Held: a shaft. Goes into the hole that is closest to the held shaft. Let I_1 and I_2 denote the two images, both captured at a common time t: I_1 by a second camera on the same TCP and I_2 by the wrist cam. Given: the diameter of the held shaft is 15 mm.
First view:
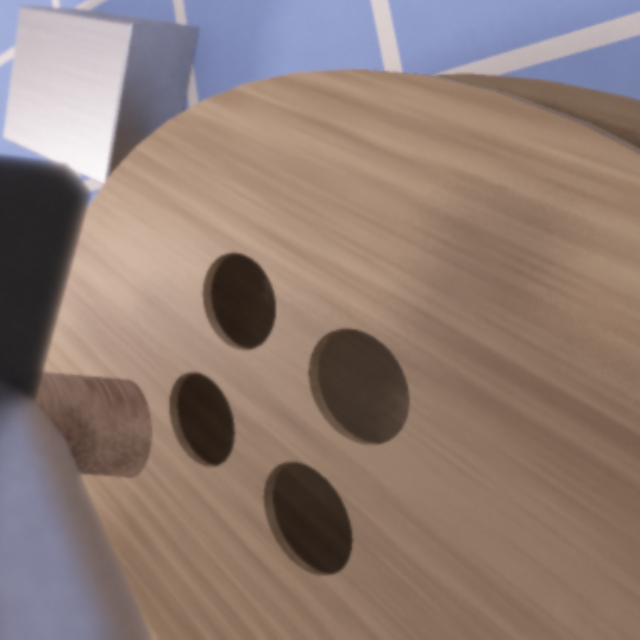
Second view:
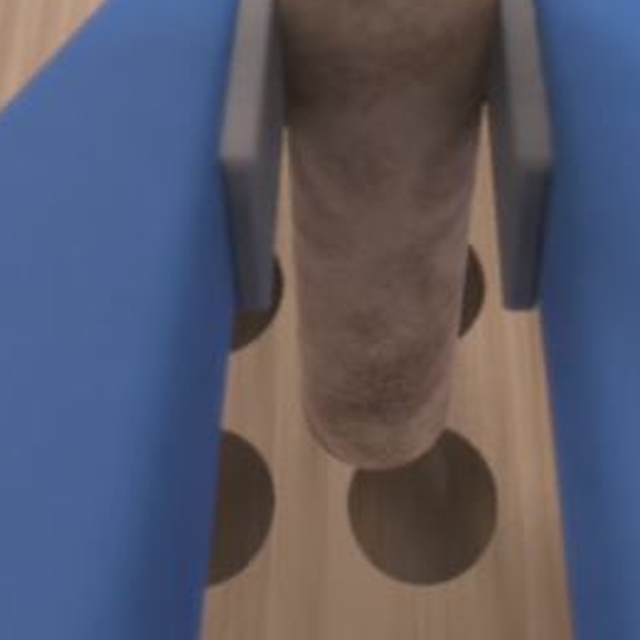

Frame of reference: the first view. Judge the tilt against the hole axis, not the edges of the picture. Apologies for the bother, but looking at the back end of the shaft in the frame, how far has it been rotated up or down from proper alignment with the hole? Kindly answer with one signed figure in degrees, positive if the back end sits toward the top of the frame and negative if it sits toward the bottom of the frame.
+9°
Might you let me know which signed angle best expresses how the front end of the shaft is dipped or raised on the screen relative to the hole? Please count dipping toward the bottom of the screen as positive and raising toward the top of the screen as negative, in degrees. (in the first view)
+9°
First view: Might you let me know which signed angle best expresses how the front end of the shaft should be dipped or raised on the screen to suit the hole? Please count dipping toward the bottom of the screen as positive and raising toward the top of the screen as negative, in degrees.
-9°
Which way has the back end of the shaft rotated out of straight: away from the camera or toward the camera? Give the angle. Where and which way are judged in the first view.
Away from the camera, 6°
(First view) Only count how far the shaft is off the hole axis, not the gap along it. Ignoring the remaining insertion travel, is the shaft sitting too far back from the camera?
Yes.
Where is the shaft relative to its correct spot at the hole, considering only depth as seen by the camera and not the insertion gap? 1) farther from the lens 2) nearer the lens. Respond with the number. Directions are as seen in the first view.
1
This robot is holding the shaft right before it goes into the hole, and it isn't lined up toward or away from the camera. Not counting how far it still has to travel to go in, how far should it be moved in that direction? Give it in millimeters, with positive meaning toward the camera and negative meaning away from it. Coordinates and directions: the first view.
+3 mm
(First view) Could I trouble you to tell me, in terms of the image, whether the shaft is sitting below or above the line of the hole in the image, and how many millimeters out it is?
Below, 3 mm
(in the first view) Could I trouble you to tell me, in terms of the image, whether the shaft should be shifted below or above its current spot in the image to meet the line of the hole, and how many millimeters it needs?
Above, 3 mm
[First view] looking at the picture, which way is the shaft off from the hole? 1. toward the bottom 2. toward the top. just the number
1
